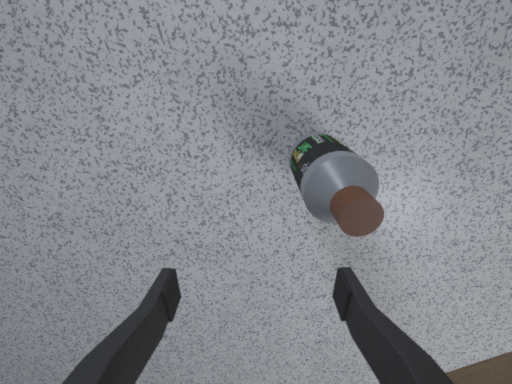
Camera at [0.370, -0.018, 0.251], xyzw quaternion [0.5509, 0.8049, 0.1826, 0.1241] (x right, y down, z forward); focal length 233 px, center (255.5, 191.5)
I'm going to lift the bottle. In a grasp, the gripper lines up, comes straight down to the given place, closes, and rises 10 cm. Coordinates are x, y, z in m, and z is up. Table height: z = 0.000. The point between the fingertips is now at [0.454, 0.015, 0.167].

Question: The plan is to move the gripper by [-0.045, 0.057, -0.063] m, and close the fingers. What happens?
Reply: It's held firmly, and lifts cleanly.

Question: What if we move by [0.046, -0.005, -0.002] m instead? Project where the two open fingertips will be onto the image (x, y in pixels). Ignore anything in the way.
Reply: [152, 332] and [286, 332]

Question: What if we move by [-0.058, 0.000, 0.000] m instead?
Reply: [212, 183] and [406, 182]
